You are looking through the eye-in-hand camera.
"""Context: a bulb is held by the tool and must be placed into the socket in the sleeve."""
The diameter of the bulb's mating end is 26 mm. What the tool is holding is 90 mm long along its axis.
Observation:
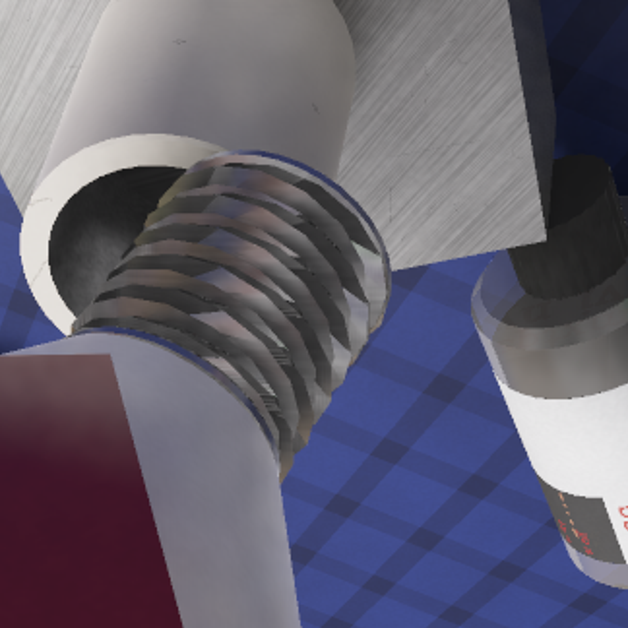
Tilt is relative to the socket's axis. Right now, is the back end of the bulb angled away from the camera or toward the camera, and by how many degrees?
Away from the camera, 9 degrees
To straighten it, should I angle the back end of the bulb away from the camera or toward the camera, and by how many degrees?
Toward the camera, 9 degrees
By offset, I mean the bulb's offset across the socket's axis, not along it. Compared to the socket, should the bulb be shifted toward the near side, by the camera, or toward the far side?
Toward the far side, 9.3 mm.
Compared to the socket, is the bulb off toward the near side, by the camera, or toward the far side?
Toward the near side, 9.3 mm.
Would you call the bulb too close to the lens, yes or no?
Yes
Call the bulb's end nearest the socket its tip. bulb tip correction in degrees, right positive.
-16
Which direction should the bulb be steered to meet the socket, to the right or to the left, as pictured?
It should be steered to the left.
